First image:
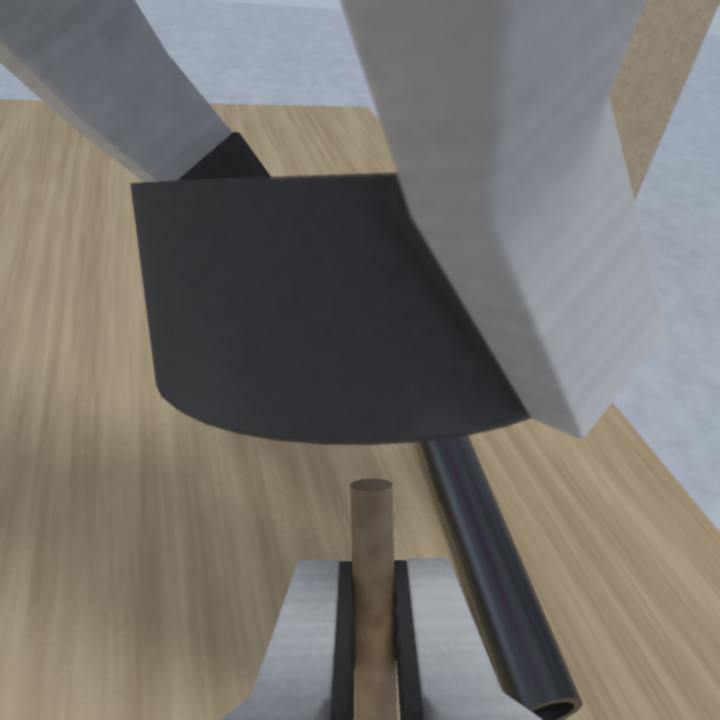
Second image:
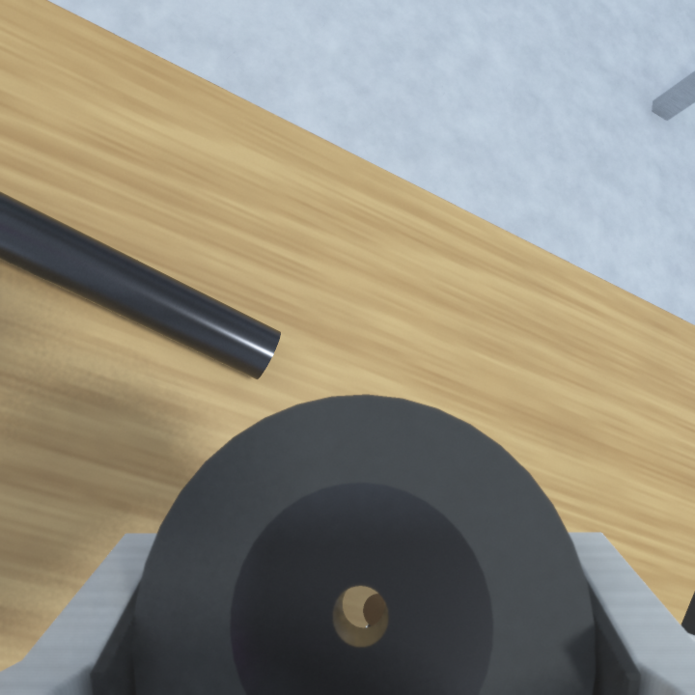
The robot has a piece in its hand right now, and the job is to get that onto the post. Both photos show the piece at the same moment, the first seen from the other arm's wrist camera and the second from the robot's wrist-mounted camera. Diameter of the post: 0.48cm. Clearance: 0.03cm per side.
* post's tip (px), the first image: (371, 484)
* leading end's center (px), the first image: (369, 364)
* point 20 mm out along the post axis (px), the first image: (367, 305)
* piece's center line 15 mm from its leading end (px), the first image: (366, 226)
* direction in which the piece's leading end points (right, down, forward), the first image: [0.03, 0.96, 0.28]
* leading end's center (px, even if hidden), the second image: (363, 604)
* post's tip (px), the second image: (378, 610)
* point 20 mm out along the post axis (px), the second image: (356, 604)
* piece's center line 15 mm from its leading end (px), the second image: (361, 612)
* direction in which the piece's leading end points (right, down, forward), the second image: [0.04, 0.35, 0.94]
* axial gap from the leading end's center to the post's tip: 13 mm
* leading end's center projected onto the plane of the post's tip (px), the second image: (377, 608)
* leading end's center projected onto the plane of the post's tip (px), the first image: (372, 483)

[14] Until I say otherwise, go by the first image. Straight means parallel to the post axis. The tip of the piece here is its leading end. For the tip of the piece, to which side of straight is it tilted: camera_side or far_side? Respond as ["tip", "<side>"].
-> ["tip", "far_side"]

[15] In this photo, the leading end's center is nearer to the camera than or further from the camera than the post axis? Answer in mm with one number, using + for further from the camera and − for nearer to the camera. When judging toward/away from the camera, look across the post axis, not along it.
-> 0

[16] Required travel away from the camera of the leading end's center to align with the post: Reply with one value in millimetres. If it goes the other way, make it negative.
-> 0

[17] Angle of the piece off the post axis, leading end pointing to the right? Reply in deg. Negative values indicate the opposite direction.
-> 0.2

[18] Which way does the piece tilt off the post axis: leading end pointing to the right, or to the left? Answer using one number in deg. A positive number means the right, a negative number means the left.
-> 0.2
